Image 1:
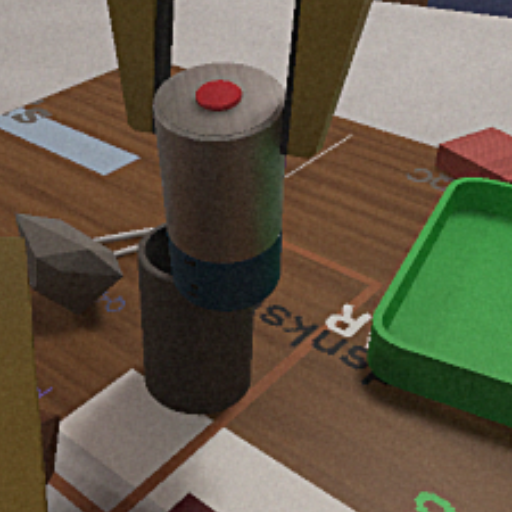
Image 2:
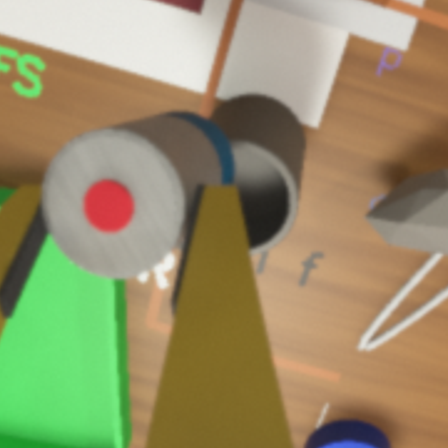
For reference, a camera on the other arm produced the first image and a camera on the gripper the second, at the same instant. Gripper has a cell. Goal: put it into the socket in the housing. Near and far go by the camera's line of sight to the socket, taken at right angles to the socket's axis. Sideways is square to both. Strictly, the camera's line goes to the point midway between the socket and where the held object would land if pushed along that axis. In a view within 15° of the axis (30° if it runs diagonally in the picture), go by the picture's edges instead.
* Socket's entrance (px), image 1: (196, 247)
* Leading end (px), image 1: (226, 270)
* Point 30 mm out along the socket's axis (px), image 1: (195, 142)
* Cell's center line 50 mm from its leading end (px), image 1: (218, 98)
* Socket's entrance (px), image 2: (234, 201)
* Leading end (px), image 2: (180, 166)
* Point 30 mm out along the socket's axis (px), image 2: (216, 257)
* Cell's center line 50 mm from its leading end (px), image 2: (109, 205)
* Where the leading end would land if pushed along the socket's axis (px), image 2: (182, 162)
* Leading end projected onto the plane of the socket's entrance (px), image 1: (226, 279)
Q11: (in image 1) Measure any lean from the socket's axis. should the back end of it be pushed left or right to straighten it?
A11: right
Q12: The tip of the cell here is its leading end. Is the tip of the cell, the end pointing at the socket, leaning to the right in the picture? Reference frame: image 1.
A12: Yes
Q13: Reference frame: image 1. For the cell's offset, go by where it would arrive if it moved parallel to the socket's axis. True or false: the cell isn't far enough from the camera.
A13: True
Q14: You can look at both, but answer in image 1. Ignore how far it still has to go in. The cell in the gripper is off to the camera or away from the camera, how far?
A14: To the camera, 13.6 mm.
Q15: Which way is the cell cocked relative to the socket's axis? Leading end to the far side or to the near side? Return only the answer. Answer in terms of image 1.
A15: Far side
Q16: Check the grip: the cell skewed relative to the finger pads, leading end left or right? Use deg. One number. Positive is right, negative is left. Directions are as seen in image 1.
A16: -3
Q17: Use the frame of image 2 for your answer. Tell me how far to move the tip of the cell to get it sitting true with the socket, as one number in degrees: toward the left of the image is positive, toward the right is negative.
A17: 7°
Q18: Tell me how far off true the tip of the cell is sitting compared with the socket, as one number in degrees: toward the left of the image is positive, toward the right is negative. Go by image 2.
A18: -7°
